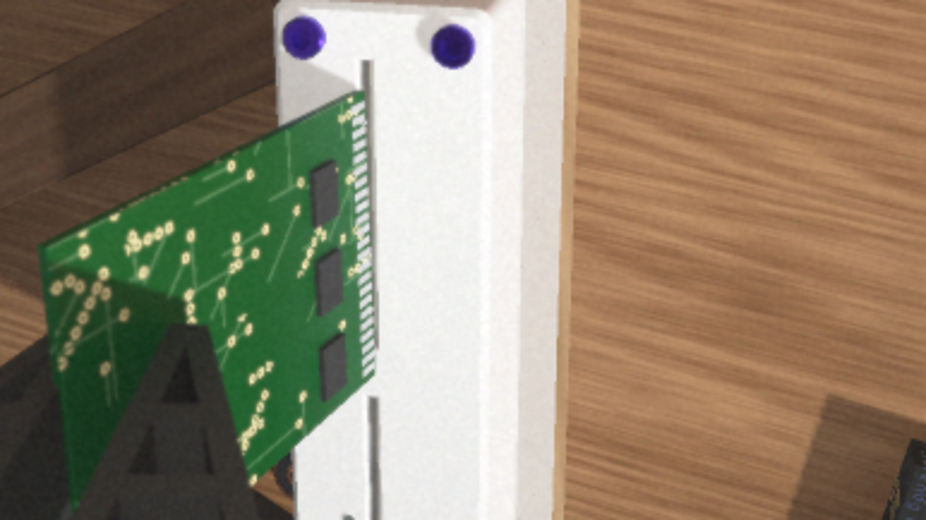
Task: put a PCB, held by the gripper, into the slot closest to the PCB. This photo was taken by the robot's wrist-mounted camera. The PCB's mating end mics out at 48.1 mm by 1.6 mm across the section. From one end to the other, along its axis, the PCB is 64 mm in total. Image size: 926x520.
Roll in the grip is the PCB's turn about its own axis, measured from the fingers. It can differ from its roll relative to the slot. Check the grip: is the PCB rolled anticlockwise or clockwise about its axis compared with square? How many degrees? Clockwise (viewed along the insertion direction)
1° anticlockwise

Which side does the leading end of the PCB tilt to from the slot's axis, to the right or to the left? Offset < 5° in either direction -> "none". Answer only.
right

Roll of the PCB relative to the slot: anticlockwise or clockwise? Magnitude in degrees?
1° anticlockwise

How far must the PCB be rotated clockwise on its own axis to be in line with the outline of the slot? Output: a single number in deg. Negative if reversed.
1

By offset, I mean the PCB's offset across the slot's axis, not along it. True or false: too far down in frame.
True

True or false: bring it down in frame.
False

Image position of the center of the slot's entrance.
(367, 209)

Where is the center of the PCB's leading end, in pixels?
(366, 236)

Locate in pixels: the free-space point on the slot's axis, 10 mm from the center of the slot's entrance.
(348, 235)

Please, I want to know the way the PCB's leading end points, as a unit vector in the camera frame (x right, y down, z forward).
[0.46, -0.24, 0.85]

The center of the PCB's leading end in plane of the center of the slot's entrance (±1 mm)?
yes

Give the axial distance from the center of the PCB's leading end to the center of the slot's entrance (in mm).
1

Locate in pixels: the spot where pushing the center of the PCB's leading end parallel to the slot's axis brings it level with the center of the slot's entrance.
(367, 234)

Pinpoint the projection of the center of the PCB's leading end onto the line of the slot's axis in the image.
(366, 210)
